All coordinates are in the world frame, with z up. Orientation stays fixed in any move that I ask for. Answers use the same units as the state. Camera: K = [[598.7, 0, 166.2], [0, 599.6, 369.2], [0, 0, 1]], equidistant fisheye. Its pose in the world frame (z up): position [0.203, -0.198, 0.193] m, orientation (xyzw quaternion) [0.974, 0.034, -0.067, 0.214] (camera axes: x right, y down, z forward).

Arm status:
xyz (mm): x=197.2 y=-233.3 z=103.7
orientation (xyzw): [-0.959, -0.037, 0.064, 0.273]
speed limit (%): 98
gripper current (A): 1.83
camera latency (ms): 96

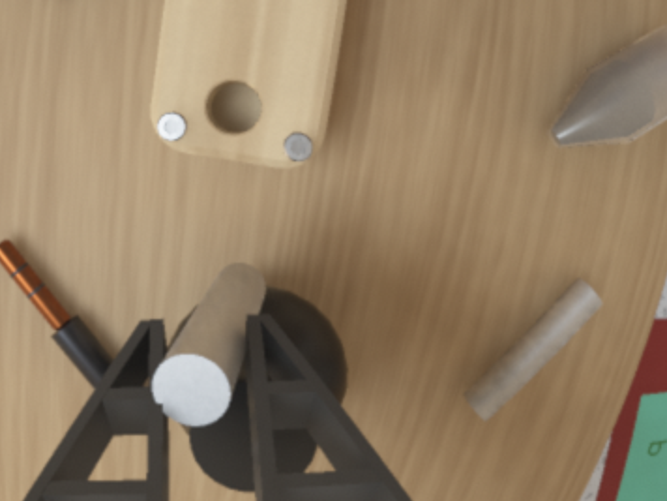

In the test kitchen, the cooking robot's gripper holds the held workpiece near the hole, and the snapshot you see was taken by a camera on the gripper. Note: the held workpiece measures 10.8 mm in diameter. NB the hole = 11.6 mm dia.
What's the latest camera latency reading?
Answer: 96 ms
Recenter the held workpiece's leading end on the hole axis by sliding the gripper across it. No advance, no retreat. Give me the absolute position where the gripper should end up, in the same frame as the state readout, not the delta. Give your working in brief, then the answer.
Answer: Now at x=197.2 y=-233.3 z=103.7
Move by x=-4.1 y=37.4 z=0.0
x: 197.2 - 4.1 = 193.1
y: -233.3 + 37.4 = -195.9
z: 103.7 + 0.0 = 103.7
Answer: x=193.1 y=-195.9 z=103.7
